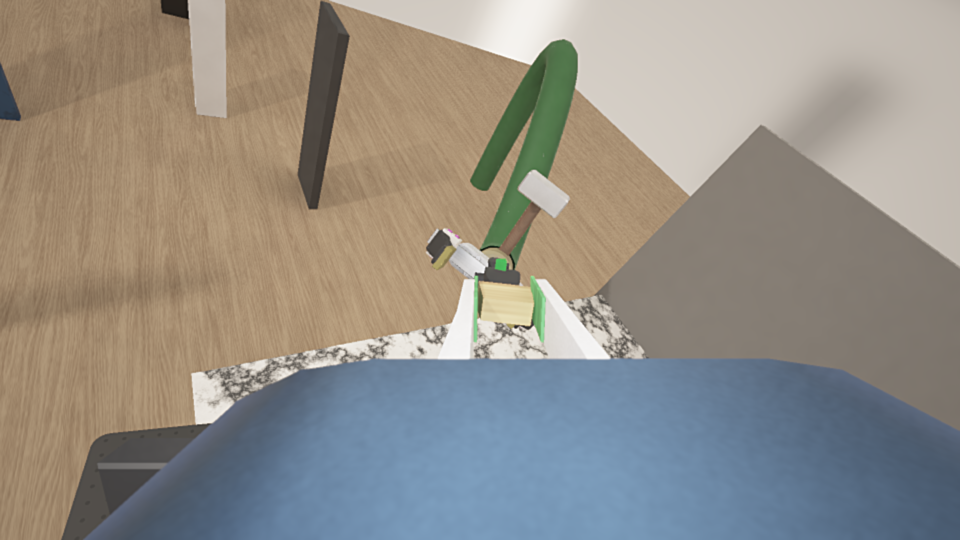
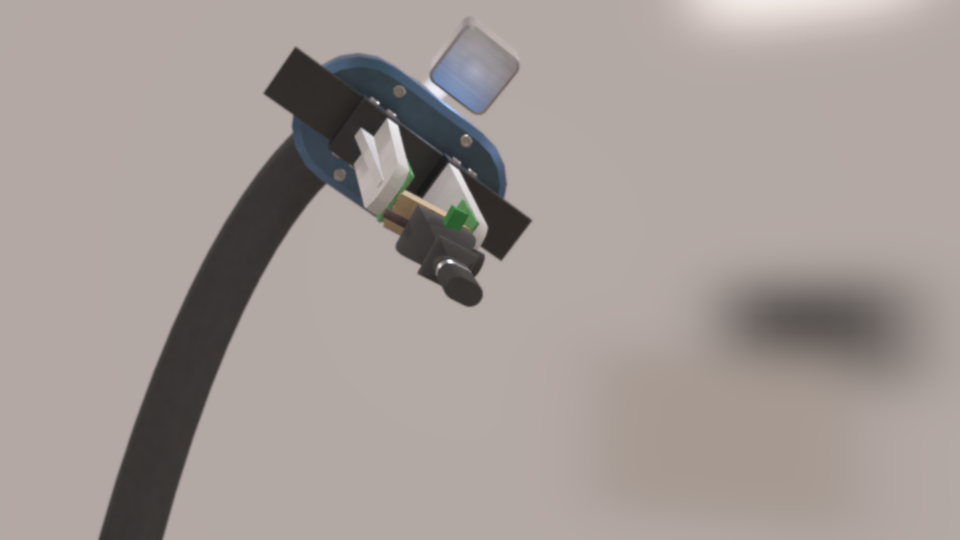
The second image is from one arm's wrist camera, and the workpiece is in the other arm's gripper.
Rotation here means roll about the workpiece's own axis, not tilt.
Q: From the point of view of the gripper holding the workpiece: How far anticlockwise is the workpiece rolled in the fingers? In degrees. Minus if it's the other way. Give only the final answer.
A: -7

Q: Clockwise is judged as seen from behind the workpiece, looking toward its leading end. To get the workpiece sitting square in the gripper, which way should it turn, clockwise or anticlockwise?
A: anticlockwise

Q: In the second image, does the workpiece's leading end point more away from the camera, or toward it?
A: toward

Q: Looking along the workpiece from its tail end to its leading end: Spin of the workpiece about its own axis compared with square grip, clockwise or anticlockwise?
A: clockwise

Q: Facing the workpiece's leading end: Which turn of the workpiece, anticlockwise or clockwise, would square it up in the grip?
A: clockwise
